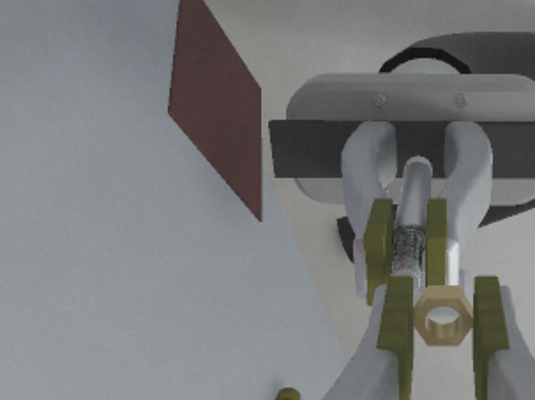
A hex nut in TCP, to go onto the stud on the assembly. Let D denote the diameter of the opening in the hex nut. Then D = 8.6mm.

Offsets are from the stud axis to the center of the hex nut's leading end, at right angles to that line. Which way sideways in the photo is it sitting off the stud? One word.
right
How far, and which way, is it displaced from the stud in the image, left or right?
9.9 mm right
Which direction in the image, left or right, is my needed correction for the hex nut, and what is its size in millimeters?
Left, 9.9 mm
